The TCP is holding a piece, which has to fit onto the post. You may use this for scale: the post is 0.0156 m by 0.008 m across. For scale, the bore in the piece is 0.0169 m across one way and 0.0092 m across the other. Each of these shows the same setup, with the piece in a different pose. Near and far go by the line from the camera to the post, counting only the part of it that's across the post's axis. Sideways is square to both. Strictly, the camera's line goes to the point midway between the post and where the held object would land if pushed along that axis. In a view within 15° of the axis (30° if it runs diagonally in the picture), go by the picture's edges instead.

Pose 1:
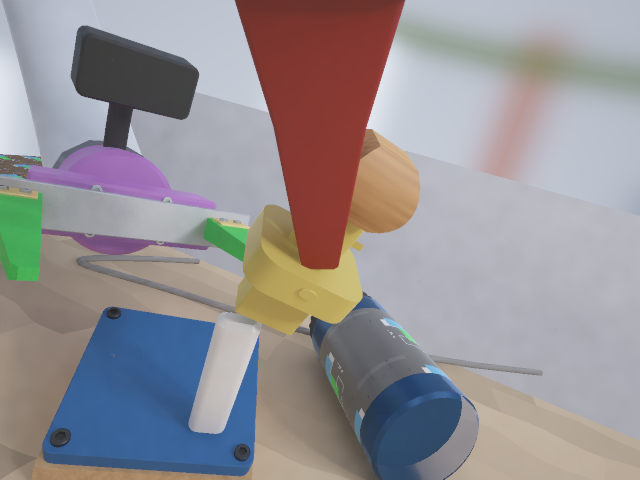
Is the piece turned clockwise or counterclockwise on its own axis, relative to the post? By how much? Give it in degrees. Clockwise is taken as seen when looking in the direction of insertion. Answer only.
2° clockwise

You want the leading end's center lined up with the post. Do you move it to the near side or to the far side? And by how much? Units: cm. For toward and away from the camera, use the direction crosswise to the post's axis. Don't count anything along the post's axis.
0.20 cm to the near side

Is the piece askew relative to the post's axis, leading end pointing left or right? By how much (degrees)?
16° left

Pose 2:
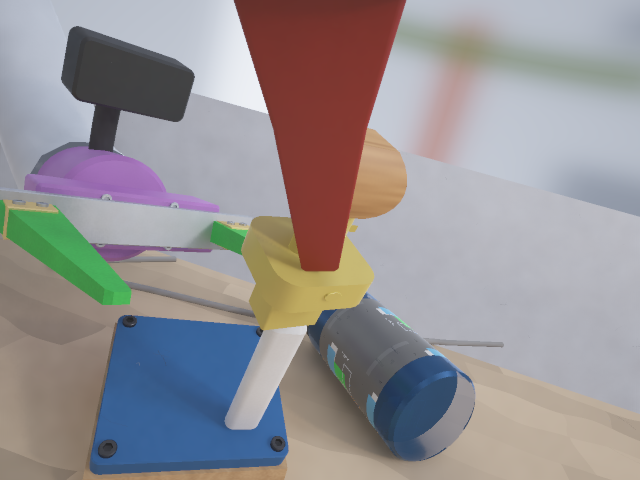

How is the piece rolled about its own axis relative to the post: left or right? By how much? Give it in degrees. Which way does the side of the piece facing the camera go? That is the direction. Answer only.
14° right

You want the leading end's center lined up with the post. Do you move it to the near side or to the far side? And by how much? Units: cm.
0.46 cm to the far side

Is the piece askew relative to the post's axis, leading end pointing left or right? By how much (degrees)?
1° left

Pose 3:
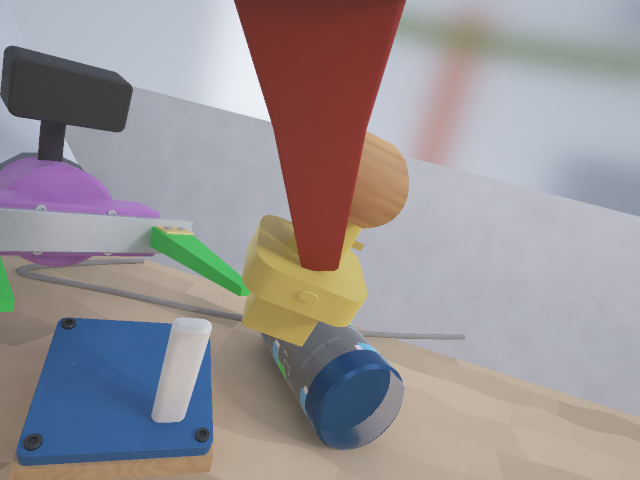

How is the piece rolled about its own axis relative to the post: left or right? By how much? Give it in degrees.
14° left

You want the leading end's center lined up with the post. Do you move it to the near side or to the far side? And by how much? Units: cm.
1.72 cm to the far side

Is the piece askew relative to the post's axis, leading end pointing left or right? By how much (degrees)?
7° left

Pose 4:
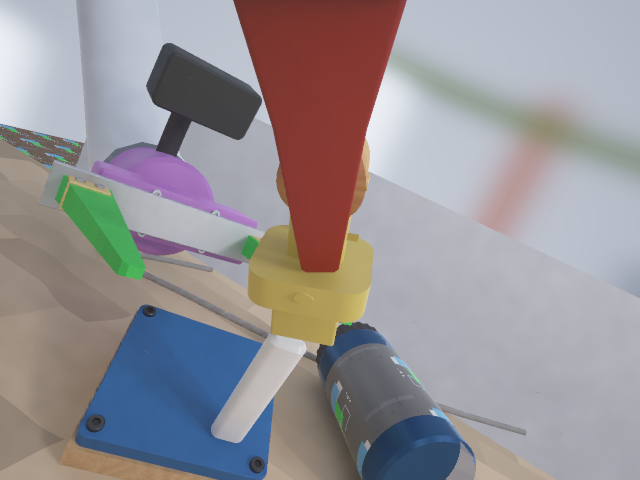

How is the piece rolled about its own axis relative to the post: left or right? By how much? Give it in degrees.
10° left

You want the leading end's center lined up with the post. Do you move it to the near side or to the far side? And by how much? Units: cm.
0.54 cm to the far side

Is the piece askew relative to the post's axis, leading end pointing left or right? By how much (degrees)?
20° right

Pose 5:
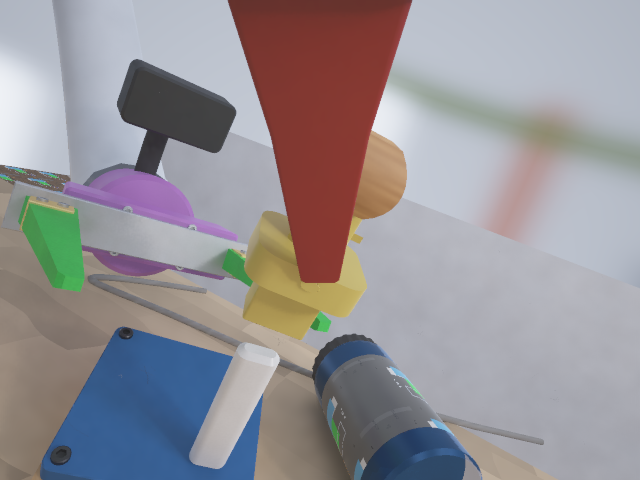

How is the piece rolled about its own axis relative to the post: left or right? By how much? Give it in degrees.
0°

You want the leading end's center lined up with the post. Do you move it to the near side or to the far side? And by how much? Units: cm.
0.35 cm to the near side

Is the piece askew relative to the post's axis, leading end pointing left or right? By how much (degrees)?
3° left

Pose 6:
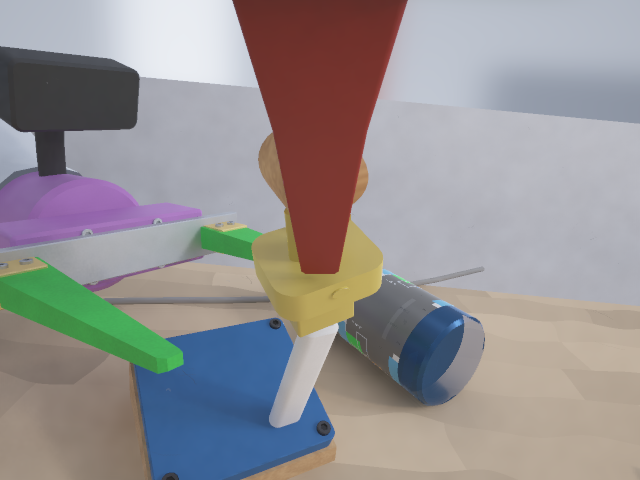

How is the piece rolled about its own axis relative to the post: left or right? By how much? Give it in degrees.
0°

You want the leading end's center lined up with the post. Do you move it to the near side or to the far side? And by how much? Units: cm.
0.22 cm to the far side

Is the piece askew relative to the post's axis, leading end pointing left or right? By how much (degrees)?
16° right
